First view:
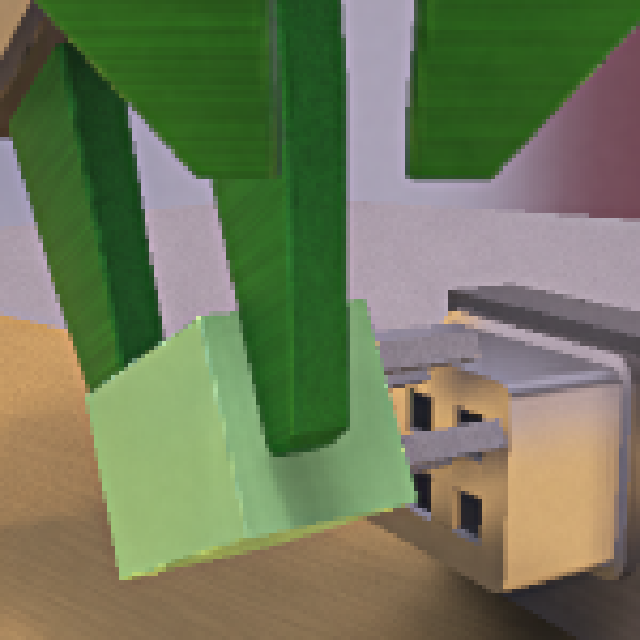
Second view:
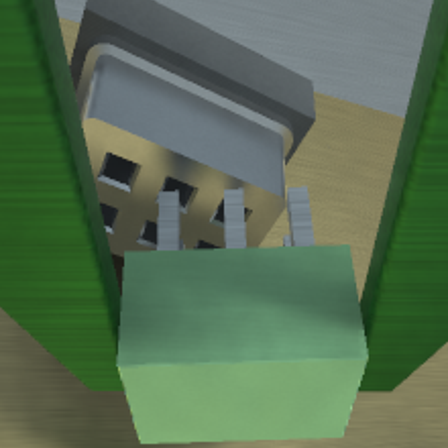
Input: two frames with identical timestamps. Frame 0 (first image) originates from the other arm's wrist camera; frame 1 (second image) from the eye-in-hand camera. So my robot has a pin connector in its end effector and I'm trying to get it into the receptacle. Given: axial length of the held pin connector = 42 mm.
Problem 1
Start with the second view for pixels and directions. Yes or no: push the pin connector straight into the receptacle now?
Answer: No. Swing the pin connector's rear end 3° left, pivoting on its tip. Turn it 26° clockwise, as seen from its rear end. Move the pin connector 13.6 mm left and 5.3 mm away from the camera. Then slide it straight in.
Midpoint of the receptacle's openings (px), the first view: (419, 453)
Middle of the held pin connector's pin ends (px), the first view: (431, 411)
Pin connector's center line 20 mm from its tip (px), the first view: (311, 432)
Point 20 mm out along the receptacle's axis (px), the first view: (303, 472)
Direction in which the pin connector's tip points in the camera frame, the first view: [0.84, -0.07, 0.54]
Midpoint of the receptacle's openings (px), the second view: (166, 216)
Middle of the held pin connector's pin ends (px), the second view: (233, 221)
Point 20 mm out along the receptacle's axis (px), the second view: (158, 288)
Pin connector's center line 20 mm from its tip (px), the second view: (237, 300)
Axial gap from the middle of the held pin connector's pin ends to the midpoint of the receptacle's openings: 5.8 mm
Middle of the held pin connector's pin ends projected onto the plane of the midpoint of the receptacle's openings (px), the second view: (233, 201)
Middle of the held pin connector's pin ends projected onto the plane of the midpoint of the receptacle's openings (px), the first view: (464, 406)
